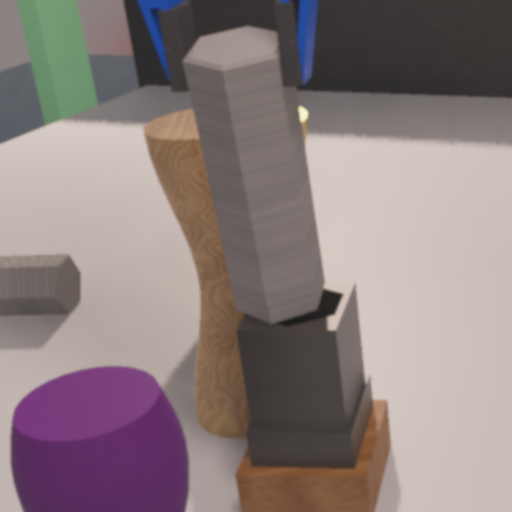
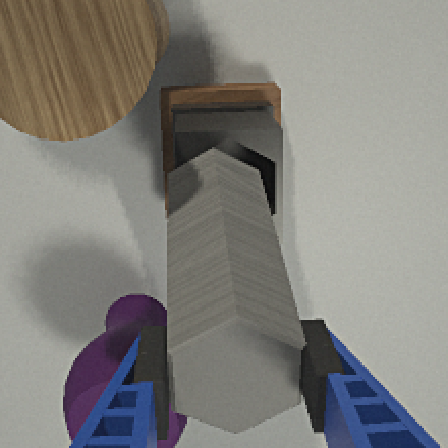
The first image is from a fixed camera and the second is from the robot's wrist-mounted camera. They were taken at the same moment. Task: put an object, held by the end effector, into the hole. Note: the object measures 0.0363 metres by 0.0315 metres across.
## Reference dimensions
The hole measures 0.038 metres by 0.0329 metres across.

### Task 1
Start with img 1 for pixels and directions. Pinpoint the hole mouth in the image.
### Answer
x=298, y=304

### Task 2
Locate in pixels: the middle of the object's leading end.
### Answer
x=281, y=298

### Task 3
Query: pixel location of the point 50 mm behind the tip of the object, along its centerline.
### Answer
x=260, y=183

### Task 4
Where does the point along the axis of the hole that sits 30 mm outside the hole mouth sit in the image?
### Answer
x=288, y=232

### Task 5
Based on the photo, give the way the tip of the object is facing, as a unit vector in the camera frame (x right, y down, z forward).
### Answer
[0.10, 0.80, 0.59]

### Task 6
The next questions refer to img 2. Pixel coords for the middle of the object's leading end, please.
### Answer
x=213, y=193

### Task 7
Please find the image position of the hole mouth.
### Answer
x=230, y=189

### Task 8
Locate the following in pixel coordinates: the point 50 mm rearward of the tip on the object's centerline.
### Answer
x=223, y=267

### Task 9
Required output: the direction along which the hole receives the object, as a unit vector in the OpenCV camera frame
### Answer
[-0.01, -0.37, 0.93]

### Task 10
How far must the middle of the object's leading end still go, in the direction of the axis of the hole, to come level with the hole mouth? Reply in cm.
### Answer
0.3 cm

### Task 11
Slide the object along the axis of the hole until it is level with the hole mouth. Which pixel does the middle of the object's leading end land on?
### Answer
x=213, y=191

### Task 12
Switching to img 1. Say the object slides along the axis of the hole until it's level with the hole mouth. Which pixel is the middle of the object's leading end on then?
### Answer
x=282, y=305

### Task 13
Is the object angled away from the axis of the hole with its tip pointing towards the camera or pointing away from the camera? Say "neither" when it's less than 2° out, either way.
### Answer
Away

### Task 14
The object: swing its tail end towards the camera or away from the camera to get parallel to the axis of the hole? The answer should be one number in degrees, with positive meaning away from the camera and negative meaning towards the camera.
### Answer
10

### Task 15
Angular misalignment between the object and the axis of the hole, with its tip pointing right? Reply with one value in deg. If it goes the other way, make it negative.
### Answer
2

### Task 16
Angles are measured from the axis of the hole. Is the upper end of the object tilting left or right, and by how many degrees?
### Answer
Left, 2 degrees
